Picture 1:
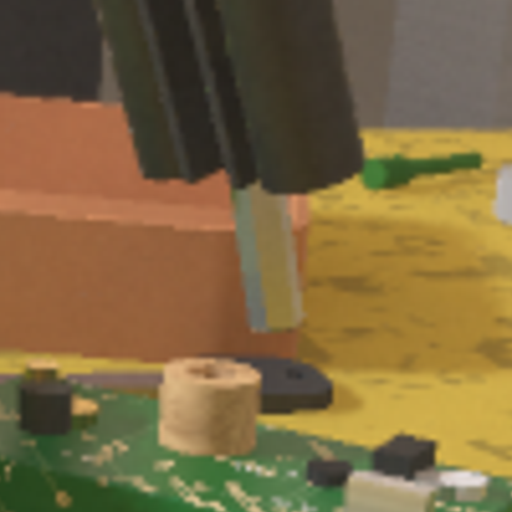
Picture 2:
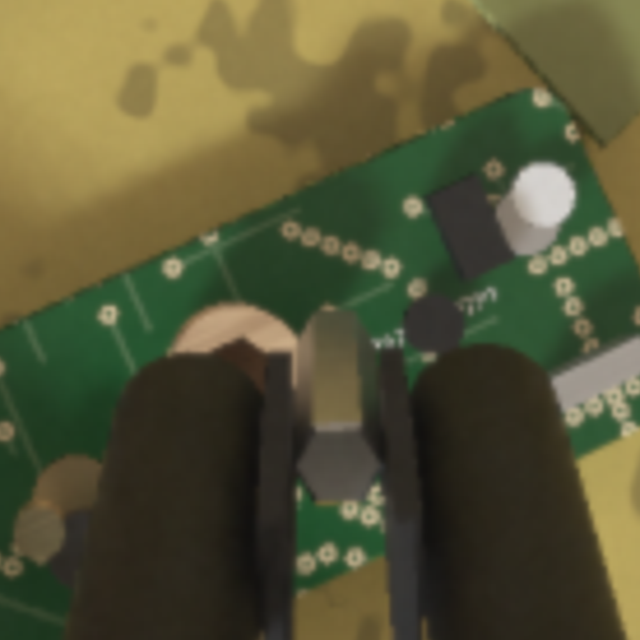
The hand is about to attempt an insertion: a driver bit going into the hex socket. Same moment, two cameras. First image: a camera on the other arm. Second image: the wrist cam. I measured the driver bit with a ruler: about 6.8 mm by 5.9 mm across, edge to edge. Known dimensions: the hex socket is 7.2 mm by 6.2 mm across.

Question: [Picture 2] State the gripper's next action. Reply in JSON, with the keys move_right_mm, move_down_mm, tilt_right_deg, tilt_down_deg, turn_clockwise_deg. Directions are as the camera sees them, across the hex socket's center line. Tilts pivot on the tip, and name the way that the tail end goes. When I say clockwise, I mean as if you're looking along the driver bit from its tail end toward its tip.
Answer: {"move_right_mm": -7.8, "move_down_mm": 3.2, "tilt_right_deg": 6, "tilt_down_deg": -12, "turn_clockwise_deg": -22}
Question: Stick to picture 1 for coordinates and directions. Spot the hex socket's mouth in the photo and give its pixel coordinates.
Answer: x=212, y=372
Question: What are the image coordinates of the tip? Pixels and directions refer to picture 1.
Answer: x=277, y=326
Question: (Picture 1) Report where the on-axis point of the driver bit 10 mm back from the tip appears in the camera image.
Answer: x=266, y=246
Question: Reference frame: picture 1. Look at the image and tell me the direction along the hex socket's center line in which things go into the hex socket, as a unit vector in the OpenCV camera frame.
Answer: [-0.08, 0.93, 0.35]
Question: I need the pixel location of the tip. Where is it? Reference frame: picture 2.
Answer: x=334, y=343
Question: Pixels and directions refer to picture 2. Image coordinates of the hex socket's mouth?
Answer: x=238, y=376
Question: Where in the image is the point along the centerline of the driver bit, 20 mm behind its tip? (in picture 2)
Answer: x=336, y=411
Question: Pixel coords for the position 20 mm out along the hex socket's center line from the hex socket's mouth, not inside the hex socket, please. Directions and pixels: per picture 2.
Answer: x=254, y=394
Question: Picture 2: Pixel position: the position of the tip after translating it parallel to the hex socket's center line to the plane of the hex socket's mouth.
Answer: x=325, y=338
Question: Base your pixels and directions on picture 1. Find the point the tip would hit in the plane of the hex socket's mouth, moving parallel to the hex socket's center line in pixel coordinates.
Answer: x=272, y=385
